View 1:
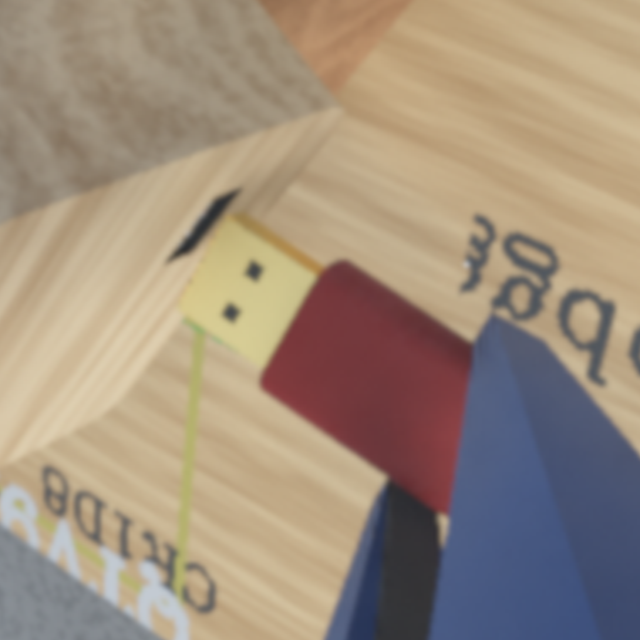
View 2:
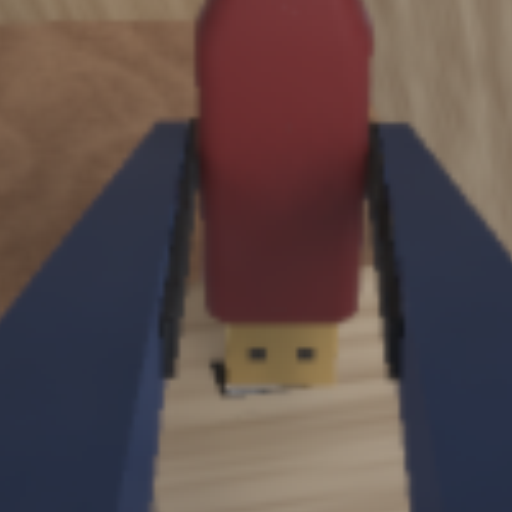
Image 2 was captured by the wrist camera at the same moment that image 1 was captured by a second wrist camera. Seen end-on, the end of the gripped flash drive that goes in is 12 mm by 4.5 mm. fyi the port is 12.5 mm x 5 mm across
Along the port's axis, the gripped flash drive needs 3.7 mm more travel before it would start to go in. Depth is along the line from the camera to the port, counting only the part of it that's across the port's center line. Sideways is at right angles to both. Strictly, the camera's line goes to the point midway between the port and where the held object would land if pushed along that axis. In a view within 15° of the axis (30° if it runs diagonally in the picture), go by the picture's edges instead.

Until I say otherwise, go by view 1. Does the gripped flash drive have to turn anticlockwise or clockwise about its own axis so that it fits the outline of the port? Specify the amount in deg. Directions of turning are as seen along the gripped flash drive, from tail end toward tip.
20° anticlockwise
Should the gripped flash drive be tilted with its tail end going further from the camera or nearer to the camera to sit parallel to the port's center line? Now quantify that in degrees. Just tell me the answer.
1° further
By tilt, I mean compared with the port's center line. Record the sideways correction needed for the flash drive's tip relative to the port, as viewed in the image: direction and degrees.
Right, 18°
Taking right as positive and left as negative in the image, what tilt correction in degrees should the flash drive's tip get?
18°
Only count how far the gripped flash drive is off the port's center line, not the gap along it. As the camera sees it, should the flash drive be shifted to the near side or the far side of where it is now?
the far side
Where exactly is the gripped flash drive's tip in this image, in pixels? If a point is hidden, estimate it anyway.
x=208, y=259
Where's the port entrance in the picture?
x=202, y=226
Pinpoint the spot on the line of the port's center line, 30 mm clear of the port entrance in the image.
x=371, y=446
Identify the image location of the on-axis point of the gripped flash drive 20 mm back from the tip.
x=361, y=364
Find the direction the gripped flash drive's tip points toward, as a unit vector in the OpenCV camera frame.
[-0.83, -0.55, 0.10]
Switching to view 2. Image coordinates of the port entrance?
x=265, y=374
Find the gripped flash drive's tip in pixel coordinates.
x=281, y=373
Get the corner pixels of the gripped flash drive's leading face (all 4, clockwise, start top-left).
x=228, y=357, x=334, y=358, x=335, y=388, x=227, y=387
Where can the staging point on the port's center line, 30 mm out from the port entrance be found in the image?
x=349, y=211
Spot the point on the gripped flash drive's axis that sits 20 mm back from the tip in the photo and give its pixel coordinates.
x=282, y=245
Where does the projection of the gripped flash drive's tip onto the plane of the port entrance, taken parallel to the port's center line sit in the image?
x=271, y=390
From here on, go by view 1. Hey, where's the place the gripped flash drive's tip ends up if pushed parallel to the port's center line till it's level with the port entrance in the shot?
x=187, y=232
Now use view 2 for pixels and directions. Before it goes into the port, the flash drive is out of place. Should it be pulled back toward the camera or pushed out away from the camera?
Pushed out
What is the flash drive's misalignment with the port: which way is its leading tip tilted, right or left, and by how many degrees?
Right, 18 degrees
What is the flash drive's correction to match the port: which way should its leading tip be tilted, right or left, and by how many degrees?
Left, 18 degrees
